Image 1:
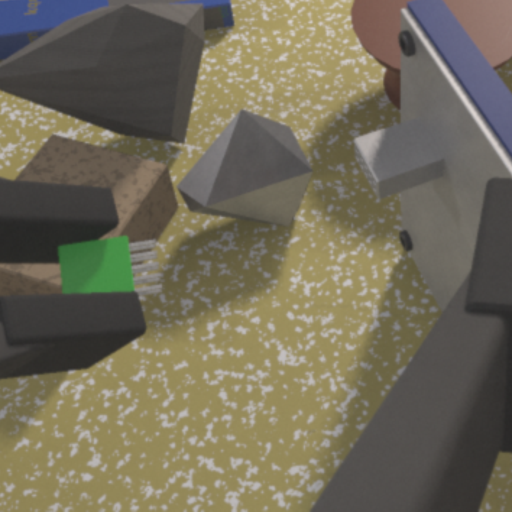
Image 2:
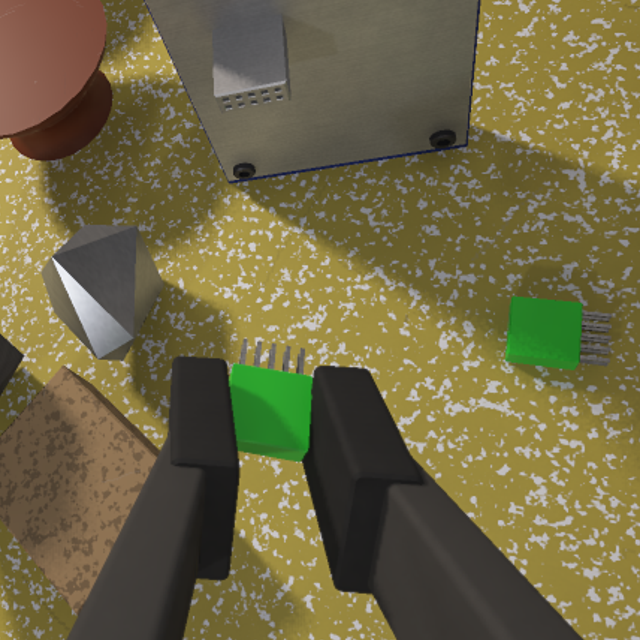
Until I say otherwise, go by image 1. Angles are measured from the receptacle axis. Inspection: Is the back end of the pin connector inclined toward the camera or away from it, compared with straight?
The back end is inclined 4° toward the camera.
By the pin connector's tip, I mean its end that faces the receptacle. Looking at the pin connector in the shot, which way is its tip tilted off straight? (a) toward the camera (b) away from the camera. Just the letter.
b
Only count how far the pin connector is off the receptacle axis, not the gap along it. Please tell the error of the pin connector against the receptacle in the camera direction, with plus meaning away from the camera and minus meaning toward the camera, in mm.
+6.5 mm
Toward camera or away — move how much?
6.5 mm toward the camera.
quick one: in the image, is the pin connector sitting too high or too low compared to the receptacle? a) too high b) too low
b
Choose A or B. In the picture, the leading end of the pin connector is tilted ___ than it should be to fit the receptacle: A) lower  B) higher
A
